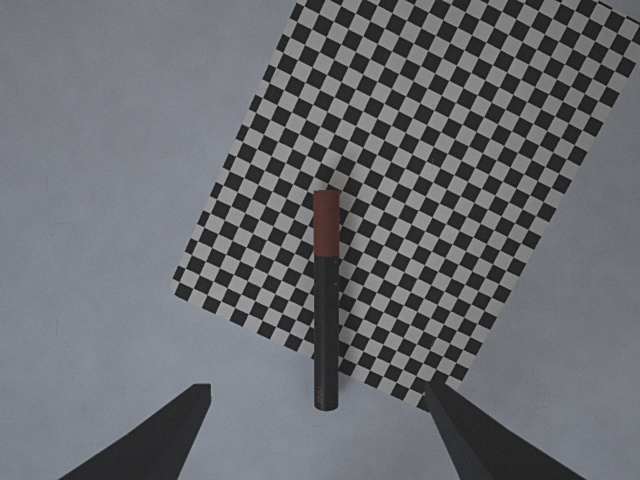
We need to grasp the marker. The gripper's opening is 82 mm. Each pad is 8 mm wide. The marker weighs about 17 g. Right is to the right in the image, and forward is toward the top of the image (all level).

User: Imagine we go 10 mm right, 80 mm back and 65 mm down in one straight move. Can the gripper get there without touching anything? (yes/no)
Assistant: yes
